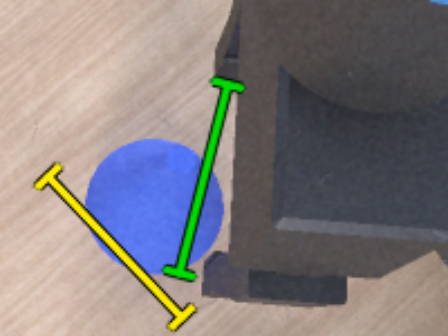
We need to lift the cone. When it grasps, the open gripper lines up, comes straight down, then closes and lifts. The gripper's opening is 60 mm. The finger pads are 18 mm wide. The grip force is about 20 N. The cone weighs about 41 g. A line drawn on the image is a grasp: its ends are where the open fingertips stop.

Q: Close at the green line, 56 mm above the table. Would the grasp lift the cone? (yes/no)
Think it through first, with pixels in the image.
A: Open fingertips: (179, 273) and (227, 84)
Way in: clear.
The fingers overlap it by 8 mm from their tips.
Width at the pads: 12 mm
Once gripped, the pads press on it about 15° from head-on.
Weight: about 41 g
Center of mass: (161, 193), 3 mm horizontally from the middle of where it's gripped
The pads can hold that.
Answer: yes
